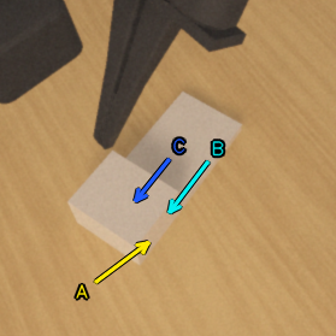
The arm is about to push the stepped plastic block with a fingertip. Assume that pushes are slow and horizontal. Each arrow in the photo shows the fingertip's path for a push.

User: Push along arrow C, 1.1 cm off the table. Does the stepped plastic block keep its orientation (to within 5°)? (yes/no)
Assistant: yes
